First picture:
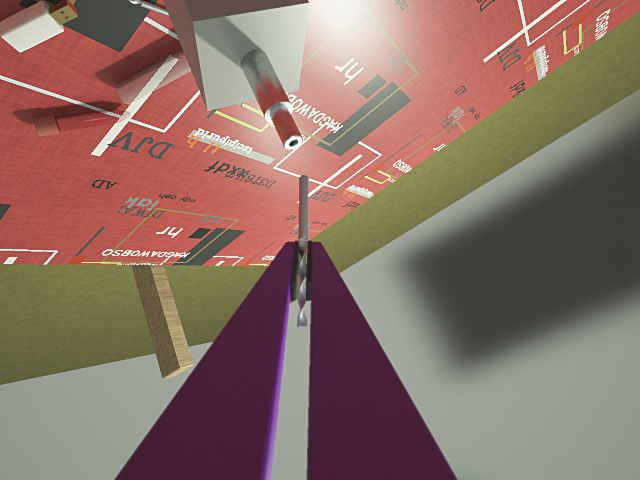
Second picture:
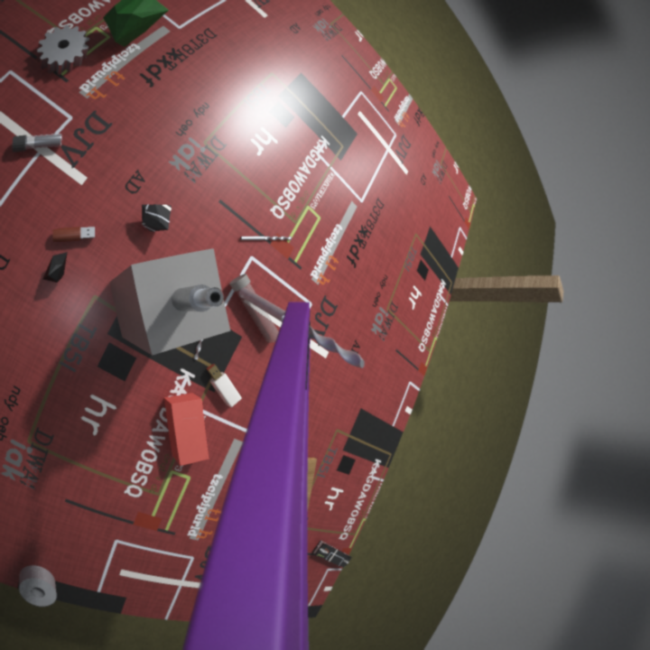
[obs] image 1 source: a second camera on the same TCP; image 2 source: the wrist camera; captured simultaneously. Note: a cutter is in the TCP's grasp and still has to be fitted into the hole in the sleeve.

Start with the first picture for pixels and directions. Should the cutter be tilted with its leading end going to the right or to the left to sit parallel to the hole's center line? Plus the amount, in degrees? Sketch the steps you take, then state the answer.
Leading end at (304, 176)
50 mm back along its center line: (302, 301)
If it were straight, that would be at (357, 290)
The difference has a component of 54.6 px to the left
At about 2.81 px/mm, that's 54.6 / 2.81 = 19.4 mm
Its back end leans asin(19.4 / 50) = 23° that way, so its leading end points to the right
So: Left, 23°

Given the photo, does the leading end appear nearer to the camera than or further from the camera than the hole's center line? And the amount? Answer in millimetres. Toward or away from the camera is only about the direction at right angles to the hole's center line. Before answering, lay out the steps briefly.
The first picture: leading end at (304, 176), hole at (293, 143)
The second picture: leading end at (242, 292), hole at (215, 297)
Let g be the gap along the axis, d the offset away from the first picture's camera, and s the offset to the right in the first picture
s ≈ -2.1 mm
In the first picture it looks 13.5 mm out along the axis: 0.84 g + 0.54 d = 13.5
In the second picture it looks 10.7 mm out along the axis: 0.38 g + 0.81 d - 0.45 s = 10.7
Solving: g = 11.9 mm, d = 6.4 mm
So: Further, 6.4 mm
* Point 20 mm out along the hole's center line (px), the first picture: (313, 184)
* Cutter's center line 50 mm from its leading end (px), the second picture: (339, 350)
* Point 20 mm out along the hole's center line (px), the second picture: (236, 295)
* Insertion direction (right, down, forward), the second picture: [-0.65, -0.04, 0.76]
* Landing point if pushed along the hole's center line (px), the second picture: (229, 293)
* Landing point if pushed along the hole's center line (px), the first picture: (292, 153)
